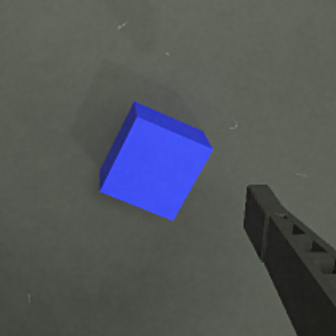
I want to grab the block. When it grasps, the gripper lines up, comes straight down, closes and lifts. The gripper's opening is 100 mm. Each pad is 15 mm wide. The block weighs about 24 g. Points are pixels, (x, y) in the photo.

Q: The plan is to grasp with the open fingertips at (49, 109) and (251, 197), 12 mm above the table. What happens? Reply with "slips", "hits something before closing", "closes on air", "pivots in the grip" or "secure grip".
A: secure grip
